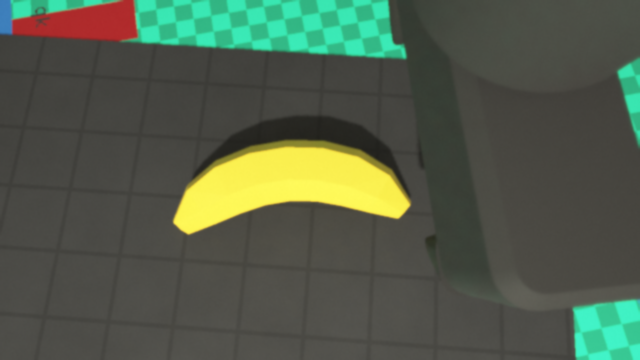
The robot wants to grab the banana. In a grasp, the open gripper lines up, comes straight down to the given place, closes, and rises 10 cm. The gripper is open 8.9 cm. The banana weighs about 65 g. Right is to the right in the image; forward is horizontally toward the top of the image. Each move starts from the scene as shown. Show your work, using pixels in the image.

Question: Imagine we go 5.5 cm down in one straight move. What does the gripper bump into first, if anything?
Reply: Path of the gripper's tip: (414, 135) to (392, 164)
Height above the table: 5.0 cm to -0.5 cm
After 5.0 cm, a finger hits the table at (402, 243).
Answer: The table

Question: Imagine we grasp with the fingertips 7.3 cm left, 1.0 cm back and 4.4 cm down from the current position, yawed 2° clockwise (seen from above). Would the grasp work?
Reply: Open fingertips: (260, 102) and (268, 260)
Their height above the table: 0.6 cm
Way in: clear.
The fingers overlap it by 2.2 cm from their tips.
Width at the pads: 3.3 cm
Once gripped, the pads press on it about 10° from head-on.
Weight: about 65 g
Center of mass: (289, 180), 1.5 cm horizontally from the middle of where it's gripped
The pads can hold that.
Answer: Yes.

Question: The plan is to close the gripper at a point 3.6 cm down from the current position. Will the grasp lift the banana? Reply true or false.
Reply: Open fingertips: (386, 79) and (411, 240)
Their height above the table: 1.4 cm
Way in: clear.
The fingers overlap it by 0.2 cm from their tips.
They only catch its edge, so the first finger pushes it aside.
Answer: false

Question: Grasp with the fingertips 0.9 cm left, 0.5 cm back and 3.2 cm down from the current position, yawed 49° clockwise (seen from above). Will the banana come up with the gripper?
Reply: Open fingertips: (326, 226) and (437, 104)
Their height above the table: 1.8 cm
Way in: clear.
The fingers overlap it by 0.9 cm from their tips.
They meet a corner or a slope.
That's too steep for friction to hold.
Answer: No
